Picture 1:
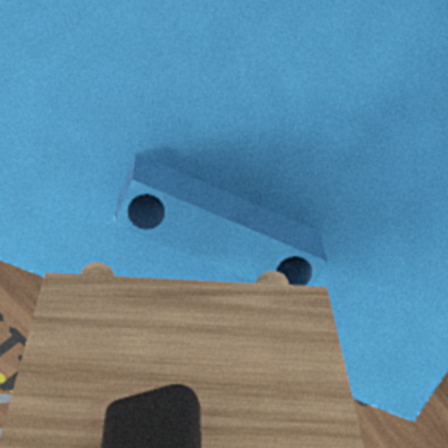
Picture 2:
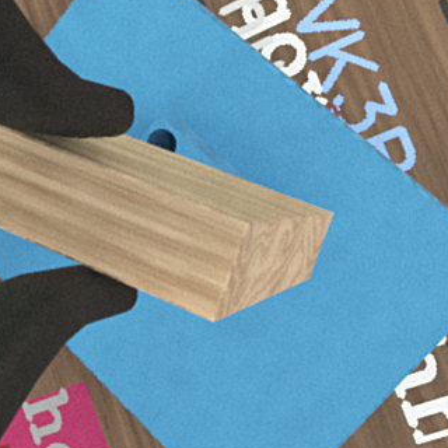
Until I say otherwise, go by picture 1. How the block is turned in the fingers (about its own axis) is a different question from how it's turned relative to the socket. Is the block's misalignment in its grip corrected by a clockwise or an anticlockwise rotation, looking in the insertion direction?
Anticlockwise

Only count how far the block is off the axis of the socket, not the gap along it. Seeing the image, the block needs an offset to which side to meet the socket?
The right

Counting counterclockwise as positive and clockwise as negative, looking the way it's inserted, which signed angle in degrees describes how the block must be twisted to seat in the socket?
-21°
